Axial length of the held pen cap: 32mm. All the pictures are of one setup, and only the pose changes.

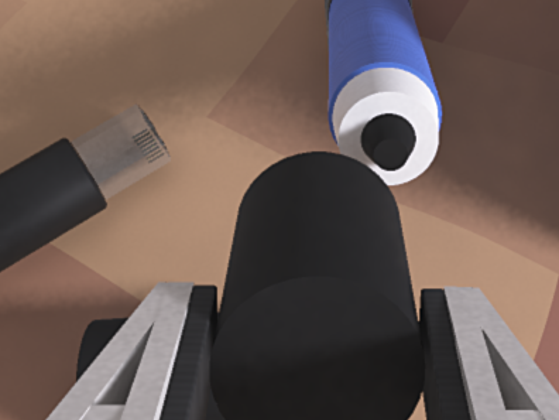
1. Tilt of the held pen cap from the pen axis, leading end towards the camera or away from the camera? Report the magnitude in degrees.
away, 1°
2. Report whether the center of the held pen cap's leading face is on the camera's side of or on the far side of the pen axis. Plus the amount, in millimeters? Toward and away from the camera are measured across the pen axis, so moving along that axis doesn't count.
far side, 5.3 mm
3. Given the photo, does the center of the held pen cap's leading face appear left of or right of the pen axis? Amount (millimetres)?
left, 10.0 mm
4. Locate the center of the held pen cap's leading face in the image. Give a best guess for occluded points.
[318, 226]
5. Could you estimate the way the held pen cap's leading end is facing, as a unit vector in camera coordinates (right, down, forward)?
[-0.03, -0.29, 0.96]

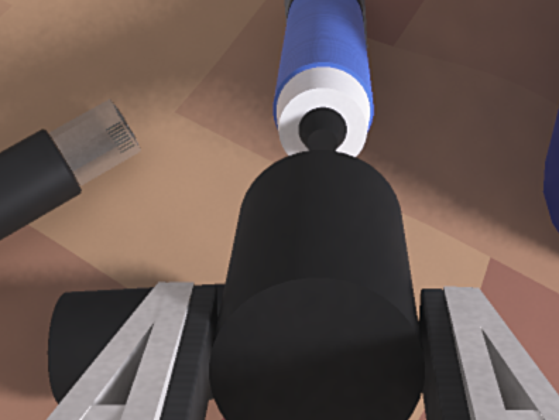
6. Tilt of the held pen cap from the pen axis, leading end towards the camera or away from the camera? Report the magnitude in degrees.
0°
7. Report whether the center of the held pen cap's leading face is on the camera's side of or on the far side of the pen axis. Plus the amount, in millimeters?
0.0 mm
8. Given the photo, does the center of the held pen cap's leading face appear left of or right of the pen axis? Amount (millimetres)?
0.0 mm
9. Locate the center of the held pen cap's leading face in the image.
[320, 225]
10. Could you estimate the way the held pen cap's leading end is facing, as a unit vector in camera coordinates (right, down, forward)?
[-0.02, -0.30, 0.95]

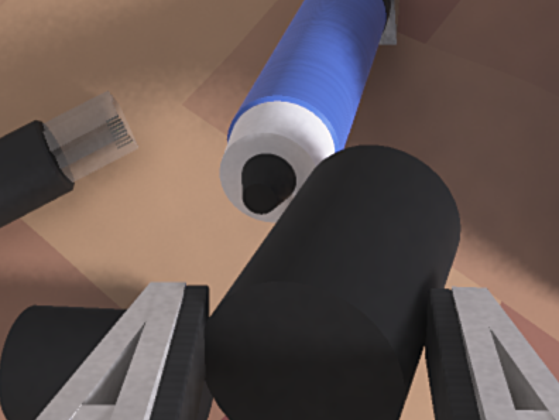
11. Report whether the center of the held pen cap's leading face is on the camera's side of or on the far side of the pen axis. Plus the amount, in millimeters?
camera's side, 6.2 mm
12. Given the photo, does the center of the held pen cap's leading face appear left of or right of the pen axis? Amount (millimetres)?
right, 15.6 mm
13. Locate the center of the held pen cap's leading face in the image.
[379, 219]
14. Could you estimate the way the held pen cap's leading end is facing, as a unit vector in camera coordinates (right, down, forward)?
[0.27, -0.34, 0.90]

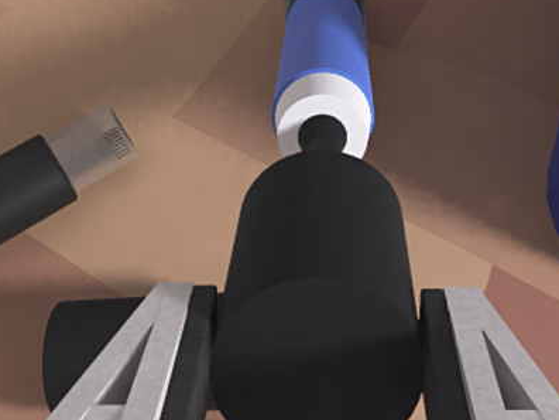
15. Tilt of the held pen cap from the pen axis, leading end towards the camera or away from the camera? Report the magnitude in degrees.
0°
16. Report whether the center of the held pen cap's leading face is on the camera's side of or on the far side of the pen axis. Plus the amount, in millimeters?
0.0 mm
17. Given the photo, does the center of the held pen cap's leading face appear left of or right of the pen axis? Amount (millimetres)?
right, 0.1 mm
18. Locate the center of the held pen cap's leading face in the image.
[321, 224]
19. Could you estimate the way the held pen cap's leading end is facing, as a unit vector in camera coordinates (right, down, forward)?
[-0.02, -0.30, 0.95]

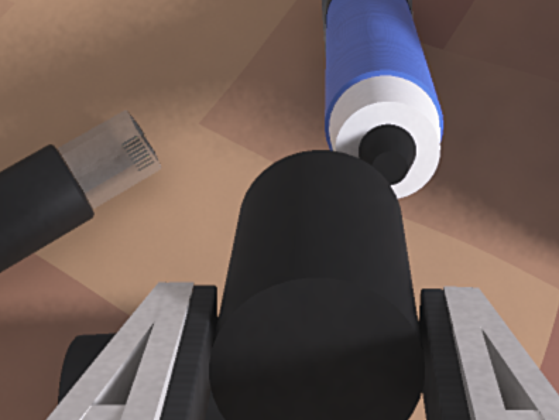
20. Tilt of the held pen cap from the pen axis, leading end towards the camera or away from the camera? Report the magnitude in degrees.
0°
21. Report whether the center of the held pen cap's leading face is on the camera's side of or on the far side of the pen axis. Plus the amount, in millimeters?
far side, 6.0 mm
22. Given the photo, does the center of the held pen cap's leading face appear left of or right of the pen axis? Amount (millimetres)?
left, 9.3 mm
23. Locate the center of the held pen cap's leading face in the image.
[320, 225]
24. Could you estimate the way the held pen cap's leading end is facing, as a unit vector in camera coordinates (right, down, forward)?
[-0.02, -0.30, 0.95]

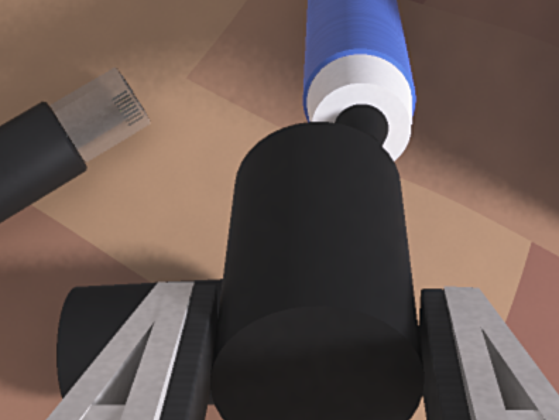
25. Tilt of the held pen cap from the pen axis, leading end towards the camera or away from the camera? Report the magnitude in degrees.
towards, 7°
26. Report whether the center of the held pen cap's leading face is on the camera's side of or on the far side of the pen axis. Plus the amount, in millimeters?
camera's side, 0.2 mm
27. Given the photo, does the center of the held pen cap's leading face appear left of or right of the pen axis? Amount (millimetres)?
left, 6.0 mm
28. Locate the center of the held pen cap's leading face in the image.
[318, 190]
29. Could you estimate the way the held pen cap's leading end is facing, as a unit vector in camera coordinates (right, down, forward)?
[-0.03, -0.50, 0.87]

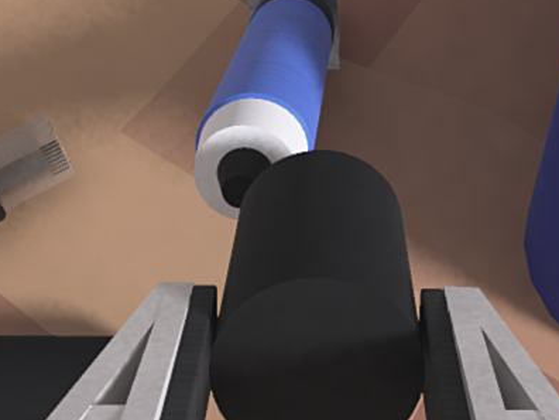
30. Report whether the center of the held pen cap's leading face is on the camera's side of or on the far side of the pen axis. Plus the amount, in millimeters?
far side, 0.5 mm
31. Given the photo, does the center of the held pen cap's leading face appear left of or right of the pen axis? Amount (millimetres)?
right, 11.1 mm
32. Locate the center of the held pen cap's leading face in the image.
[320, 225]
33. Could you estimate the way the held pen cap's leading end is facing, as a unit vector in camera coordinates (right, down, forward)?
[-0.02, -0.30, 0.95]

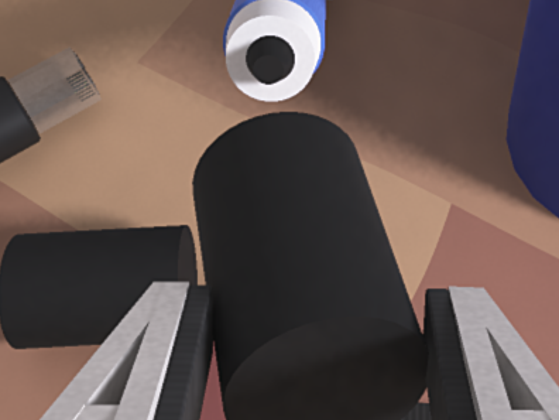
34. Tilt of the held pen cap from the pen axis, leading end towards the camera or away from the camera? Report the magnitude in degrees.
towards, 16°
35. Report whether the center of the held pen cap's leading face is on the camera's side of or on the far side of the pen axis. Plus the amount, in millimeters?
far side, 3.6 mm
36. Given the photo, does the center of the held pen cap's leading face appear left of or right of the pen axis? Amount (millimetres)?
right, 3.6 mm
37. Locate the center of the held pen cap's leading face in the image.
[277, 177]
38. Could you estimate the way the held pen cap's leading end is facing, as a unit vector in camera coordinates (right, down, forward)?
[-0.22, -0.57, 0.79]
